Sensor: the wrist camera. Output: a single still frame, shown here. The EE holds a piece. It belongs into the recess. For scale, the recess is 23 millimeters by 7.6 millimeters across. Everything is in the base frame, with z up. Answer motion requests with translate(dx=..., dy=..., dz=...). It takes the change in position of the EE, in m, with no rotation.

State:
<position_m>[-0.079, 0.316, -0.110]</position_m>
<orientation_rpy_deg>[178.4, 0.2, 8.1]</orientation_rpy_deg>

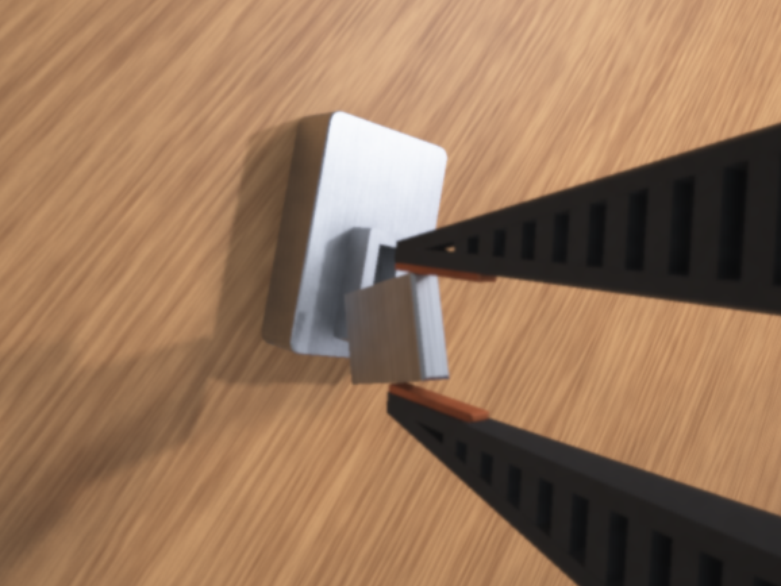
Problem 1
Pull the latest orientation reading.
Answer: [178.4, 0.2, 8.1]
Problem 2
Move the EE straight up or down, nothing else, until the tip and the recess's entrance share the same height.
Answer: translate(dx=0.000, dy=0.000, dz=-0.004)
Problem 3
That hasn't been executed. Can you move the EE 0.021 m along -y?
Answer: translate(dx=0.000, dy=-0.021, dz=0.000)
